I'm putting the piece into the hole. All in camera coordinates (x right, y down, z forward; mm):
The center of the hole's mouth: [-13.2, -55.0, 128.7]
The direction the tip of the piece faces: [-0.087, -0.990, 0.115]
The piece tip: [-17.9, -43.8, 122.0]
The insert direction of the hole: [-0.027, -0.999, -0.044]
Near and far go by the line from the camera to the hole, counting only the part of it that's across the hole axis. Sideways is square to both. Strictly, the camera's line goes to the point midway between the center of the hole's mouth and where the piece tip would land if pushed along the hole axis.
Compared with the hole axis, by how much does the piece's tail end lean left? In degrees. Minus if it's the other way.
-2

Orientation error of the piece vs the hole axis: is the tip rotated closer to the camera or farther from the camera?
farther

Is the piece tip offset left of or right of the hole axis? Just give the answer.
left

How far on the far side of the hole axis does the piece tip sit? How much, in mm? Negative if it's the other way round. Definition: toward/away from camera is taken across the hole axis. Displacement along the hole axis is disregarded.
-6.6
